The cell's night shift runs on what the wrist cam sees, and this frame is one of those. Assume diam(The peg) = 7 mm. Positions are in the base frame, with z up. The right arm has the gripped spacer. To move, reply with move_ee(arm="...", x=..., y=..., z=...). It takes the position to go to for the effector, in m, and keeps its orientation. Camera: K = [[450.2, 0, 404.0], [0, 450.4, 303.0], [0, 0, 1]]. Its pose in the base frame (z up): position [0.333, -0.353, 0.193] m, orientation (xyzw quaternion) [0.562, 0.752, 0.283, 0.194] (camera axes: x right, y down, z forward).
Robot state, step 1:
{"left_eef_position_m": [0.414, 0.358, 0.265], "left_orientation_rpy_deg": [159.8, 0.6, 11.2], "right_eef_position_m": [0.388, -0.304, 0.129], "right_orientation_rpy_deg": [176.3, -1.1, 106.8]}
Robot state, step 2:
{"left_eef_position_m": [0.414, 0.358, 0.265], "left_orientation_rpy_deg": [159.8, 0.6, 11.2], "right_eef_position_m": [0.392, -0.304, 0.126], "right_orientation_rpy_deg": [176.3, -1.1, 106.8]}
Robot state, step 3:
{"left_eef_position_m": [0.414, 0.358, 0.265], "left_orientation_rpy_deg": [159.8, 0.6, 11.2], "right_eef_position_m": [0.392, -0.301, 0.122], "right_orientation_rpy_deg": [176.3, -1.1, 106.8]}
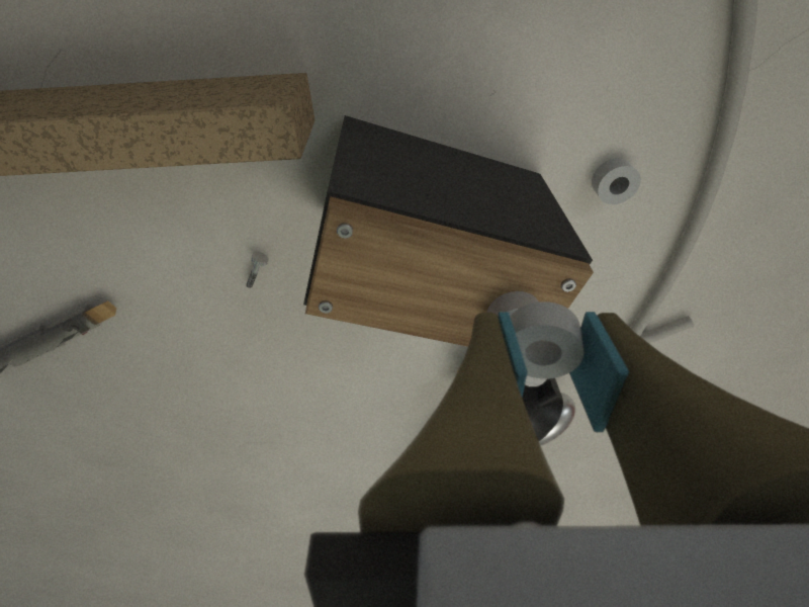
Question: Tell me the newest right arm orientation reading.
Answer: [176.3, -1.1, 106.8]
